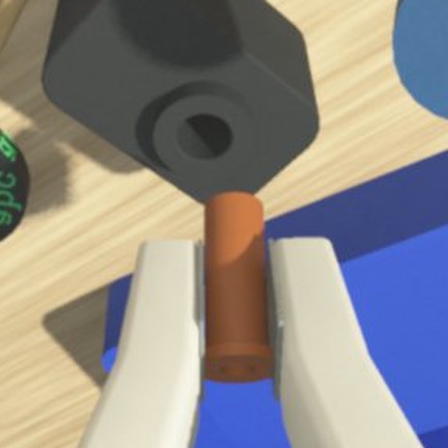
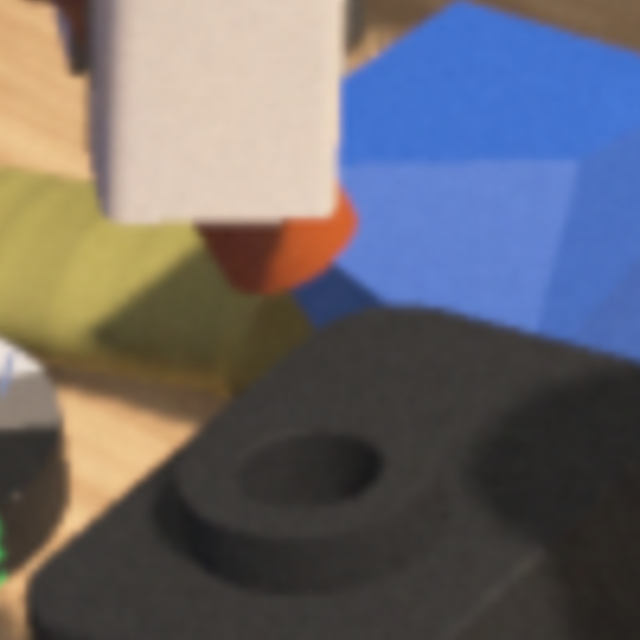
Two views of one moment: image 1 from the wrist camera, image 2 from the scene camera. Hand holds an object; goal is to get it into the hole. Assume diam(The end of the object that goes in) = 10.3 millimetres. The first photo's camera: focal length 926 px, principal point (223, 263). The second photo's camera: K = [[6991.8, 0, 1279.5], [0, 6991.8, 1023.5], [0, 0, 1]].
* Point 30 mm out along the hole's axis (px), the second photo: (267, 104)
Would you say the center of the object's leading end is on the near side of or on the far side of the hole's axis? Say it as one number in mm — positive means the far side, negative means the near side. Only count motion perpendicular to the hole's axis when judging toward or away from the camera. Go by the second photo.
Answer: -4.9
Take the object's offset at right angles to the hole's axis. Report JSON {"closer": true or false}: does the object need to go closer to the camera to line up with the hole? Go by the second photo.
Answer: {"closer": false}
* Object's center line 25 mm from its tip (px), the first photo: (236, 342)
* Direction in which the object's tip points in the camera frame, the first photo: [-0.02, -0.90, 0.44]
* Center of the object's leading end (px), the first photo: (233, 207)
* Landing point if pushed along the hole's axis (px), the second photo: (320, 501)
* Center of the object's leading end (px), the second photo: (291, 246)
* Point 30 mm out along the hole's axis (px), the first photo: (205, 241)
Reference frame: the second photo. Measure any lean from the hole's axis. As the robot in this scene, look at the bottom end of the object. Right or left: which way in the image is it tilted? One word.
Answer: right
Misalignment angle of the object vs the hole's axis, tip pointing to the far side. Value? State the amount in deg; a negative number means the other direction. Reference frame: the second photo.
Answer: 2
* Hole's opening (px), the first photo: (203, 138)
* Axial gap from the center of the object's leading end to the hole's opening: 21.2 mm
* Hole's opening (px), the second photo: (308, 467)
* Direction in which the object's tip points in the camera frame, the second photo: [0.37, 0.69, 0.62]
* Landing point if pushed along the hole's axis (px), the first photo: (229, 137)
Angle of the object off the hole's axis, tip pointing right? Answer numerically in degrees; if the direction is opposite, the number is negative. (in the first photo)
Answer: 1
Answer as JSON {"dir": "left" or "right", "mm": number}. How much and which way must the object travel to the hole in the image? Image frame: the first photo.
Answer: {"dir": "left", "mm": 4.9}
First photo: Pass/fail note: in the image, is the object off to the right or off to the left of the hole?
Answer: Off to the right
